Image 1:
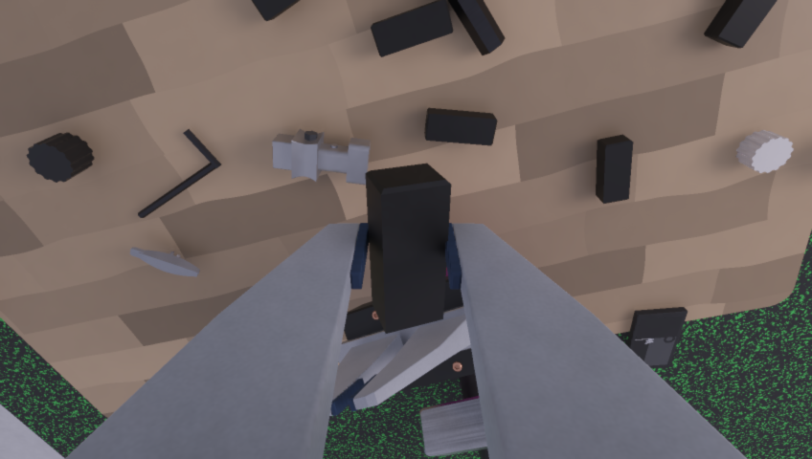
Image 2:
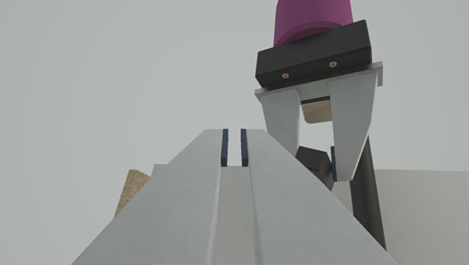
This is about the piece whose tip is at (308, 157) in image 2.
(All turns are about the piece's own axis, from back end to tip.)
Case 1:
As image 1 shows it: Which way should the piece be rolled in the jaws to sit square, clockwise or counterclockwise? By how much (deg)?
clockwise, 20°
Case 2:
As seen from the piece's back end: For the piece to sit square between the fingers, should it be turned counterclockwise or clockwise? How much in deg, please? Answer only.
clockwise, 20°
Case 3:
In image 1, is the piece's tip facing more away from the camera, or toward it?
away
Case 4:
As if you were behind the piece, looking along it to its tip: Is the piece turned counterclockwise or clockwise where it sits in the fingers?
counterclockwise
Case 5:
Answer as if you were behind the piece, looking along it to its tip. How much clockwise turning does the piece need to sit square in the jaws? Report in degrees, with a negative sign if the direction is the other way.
20
